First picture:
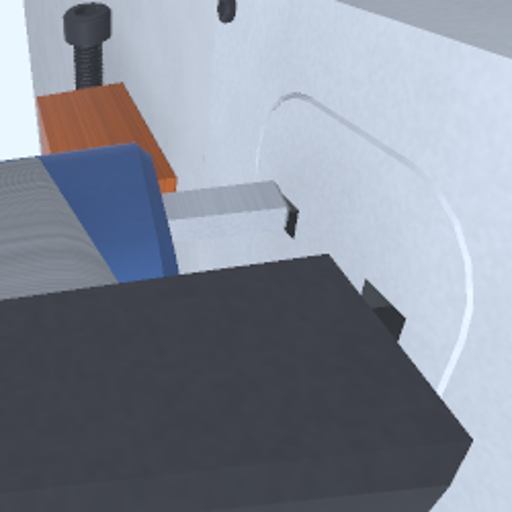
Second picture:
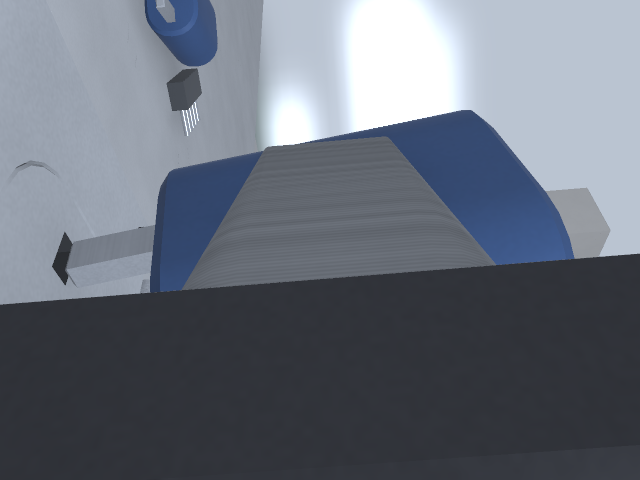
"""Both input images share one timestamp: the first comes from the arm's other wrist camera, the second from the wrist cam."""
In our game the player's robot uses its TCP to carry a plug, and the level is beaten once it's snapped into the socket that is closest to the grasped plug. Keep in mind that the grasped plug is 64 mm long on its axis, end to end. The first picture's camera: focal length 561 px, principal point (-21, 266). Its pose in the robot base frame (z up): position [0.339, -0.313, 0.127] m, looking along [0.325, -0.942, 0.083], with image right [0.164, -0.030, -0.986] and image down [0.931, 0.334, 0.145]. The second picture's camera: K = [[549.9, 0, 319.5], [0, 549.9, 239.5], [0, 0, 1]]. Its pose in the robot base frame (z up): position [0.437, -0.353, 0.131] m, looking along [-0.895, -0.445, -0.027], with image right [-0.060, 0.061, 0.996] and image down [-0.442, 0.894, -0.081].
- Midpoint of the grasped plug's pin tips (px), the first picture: (308, 258)
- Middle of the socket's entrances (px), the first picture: (325, 257)
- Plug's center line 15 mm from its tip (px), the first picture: (180, 270)
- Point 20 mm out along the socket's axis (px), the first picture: (160, 280)
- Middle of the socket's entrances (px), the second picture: (43, 319)
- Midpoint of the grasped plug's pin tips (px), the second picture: (58, 319)
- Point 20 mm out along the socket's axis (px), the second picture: (187, 308)
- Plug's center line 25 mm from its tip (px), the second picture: (236, 281)
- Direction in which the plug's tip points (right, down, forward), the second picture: [-0.98, 0.21, -0.04]
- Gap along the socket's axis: 2.0 mm
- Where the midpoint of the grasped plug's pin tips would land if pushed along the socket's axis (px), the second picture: (44, 320)
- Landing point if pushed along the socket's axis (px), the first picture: (325, 256)

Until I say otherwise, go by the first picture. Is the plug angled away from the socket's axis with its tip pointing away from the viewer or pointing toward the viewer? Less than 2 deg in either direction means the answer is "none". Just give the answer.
Toward

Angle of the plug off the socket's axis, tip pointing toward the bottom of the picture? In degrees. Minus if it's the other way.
3

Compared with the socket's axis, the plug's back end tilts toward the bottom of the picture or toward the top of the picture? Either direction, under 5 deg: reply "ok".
ok

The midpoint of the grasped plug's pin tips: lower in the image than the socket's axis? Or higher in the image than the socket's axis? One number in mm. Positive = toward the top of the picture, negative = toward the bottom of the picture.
0.1

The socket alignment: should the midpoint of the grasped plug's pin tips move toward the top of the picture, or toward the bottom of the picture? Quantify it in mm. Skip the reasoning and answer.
0.1 mm down

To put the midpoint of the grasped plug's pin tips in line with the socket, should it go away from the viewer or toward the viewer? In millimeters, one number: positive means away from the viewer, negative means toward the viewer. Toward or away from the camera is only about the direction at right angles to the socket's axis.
0.1

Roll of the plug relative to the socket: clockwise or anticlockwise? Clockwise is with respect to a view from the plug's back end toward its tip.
Clockwise

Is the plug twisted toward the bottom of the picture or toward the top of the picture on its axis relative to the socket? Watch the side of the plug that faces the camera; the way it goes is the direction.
Down

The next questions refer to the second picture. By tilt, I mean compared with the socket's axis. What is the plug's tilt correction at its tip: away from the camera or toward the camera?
The tip needs 3° away from the camera.
